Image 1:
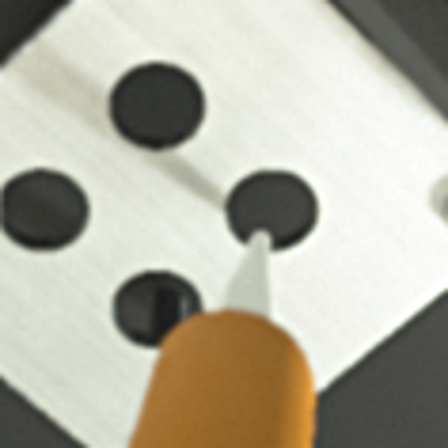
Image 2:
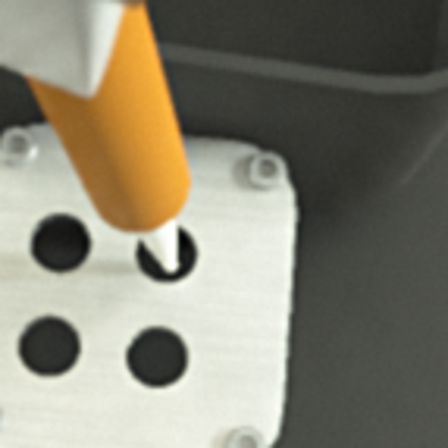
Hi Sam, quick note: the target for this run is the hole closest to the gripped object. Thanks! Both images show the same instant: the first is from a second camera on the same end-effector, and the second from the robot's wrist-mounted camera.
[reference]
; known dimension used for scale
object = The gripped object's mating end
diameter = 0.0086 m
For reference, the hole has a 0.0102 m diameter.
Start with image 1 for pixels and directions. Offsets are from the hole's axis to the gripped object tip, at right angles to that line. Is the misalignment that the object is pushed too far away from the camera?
Yes
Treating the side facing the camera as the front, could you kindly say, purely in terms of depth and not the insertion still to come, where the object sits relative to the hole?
Behind it
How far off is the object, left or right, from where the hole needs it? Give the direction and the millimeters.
2 mm left
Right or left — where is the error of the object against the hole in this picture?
Left
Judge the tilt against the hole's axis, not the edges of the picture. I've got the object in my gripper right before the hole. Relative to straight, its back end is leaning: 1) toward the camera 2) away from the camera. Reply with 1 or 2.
1
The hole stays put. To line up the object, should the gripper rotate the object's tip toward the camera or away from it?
Rotate the tip 10° toward the camera.
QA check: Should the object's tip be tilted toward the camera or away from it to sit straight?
The tip should be tilted 10° toward the camera.
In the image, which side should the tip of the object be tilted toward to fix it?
Left
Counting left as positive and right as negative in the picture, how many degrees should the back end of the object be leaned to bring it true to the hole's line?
-7°
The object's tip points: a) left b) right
b
